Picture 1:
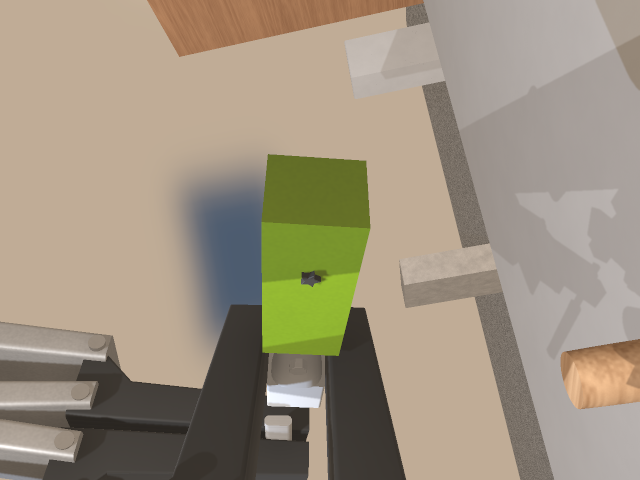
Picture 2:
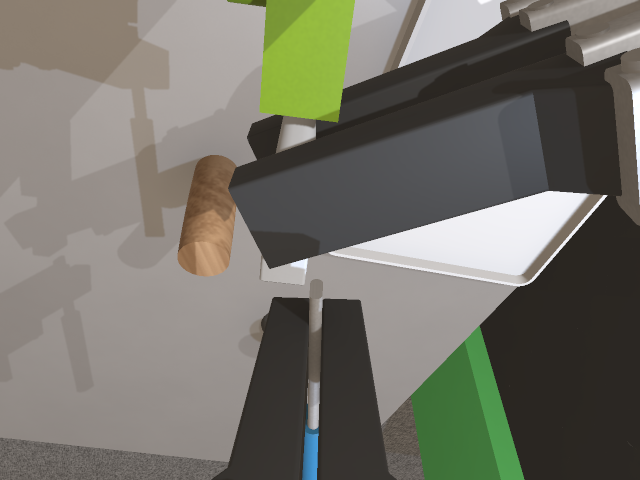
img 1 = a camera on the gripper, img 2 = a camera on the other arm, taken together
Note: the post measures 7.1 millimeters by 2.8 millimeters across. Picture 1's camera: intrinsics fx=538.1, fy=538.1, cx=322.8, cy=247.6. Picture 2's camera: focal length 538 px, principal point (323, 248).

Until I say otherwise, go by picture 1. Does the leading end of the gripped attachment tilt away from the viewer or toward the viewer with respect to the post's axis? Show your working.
If it were straight, the gripped attachment would be seen about 28° from end-on
It's seen about 22° from end-on
Its rear end leans 28 - 22 = 6° toward the viewer, so its leading end points away from the viewer
Answer: away
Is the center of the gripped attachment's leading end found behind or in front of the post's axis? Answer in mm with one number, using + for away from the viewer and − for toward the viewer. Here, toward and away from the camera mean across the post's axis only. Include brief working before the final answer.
Picture 1: leading end at (294, 389), post at (278, 420)
Picture 2: leading end at (284, 266), post at (316, 288)
Let g be the gap along the axis, d the offset away from picture 1's camera, and s the offset to the right in picture 1
s ≈ 4.3 mm
In picture 1 it looks 7.3 mm out along the axis: 0.42 g + 0.91 d - 0.03 s = 7.3
In picture 2 it looks 4.7 mm out along the axis: 0.8 g - 0.03 d + 0.6 s = 4.7
Solving: g = 2.9 mm, d = 6.8 mm
Answer: 6.8
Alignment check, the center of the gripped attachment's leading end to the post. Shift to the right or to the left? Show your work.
Leading end at (294, 389), post at (278, 420)
Gap along the axis ≈ 2.9 mm
Pushed straight on, it lands at (294, 395)
Its miss has a component of 16.5 px to the right
Scale that way ≈ 3.87 px/mm
Offset = 16.5 / 3.87 = 4.3 mm
Answer: left
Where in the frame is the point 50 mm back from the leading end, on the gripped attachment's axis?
(306, 285)
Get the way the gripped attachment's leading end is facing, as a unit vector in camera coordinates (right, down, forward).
[-0.09, 0.60, 0.80]
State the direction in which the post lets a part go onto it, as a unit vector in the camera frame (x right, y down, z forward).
[-0.04, 0.67, 0.74]
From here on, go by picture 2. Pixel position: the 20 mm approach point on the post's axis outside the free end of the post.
(318, 206)
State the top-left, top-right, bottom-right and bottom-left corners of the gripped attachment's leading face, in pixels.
(266, 247), (307, 252), (304, 286), (259, 281)
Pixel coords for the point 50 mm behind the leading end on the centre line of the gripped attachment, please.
(310, 18)
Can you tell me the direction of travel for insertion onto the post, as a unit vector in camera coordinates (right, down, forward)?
[-0.02, 0.84, 0.54]
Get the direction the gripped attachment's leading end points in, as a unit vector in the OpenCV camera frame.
[-0.12, 0.86, 0.50]
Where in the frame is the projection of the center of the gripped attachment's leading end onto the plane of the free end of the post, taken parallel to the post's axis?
(284, 277)
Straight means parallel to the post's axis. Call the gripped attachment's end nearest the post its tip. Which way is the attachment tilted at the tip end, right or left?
Left
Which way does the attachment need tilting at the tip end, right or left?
Right
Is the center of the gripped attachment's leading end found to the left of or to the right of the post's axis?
left
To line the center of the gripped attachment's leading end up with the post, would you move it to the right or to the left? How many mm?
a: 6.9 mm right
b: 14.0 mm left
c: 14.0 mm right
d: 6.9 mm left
a
